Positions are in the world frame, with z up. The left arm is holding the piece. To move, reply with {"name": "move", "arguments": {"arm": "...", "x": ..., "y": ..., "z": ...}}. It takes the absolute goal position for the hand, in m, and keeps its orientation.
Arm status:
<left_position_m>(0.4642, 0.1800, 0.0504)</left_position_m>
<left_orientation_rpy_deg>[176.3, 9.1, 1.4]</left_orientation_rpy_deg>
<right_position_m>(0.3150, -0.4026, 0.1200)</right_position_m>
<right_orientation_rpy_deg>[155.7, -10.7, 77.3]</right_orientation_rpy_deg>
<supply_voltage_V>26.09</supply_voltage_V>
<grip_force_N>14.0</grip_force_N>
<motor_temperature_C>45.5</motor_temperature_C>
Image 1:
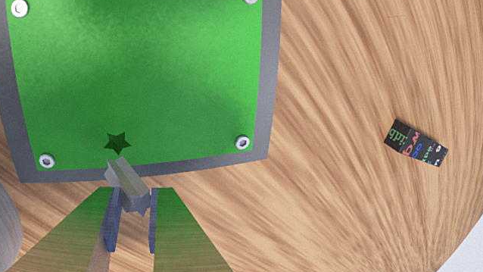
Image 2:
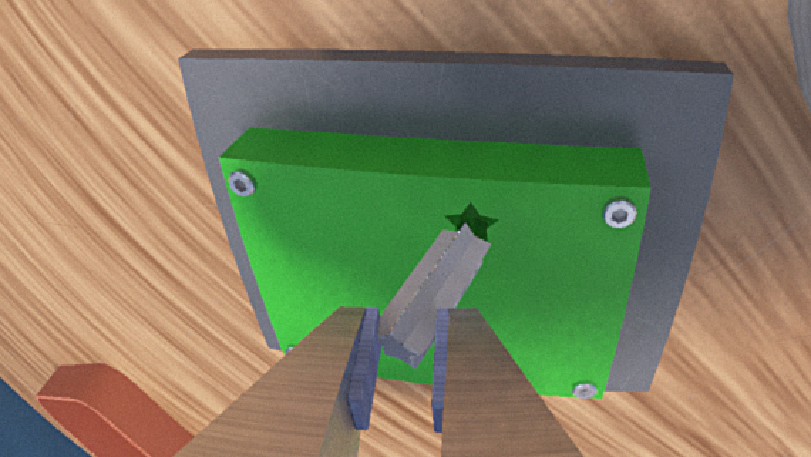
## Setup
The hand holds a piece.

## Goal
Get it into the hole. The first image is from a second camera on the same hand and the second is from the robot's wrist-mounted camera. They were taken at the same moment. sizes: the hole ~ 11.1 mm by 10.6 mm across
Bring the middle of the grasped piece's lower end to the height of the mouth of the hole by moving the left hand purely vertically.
{"name": "move", "arguments": {"arm": "left", "x": 0.4642, "y": 0.1800, "z": 0.0403}}
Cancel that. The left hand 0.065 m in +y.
{"name": "move", "arguments": {"arm": "left", "x": 0.4642, "y": 0.2450, "z": 0.0504}}
